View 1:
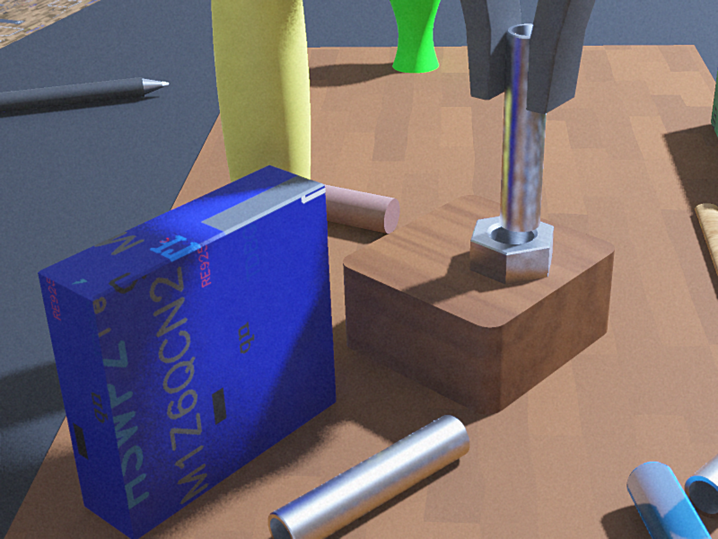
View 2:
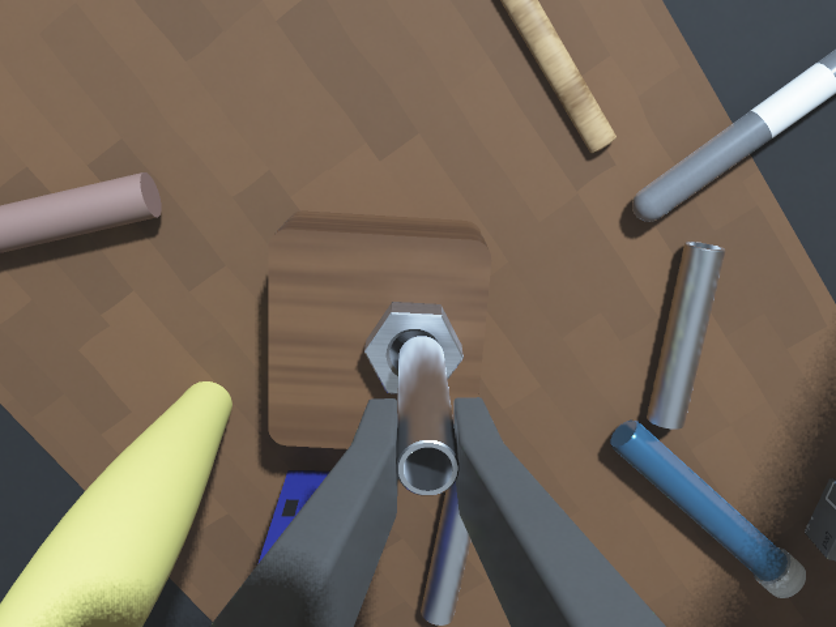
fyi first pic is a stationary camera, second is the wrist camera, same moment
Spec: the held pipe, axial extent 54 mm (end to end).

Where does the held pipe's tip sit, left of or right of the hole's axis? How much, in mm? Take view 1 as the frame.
Right, 1.9 mm
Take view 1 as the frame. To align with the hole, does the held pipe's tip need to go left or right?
Left
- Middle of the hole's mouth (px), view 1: (512, 232)
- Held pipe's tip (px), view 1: (519, 222)
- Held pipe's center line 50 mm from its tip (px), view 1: (528, 46)
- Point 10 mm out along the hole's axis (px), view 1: (513, 199)
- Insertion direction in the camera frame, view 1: [0.03, 0.87, 0.49]
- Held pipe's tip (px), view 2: (421, 357)
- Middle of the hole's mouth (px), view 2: (414, 355)
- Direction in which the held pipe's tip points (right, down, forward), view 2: [-0.01, -0.31, 0.95]
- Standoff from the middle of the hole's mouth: 3.3 mm
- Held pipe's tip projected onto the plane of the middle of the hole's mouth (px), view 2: (421, 352)
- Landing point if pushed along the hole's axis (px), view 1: (519, 233)
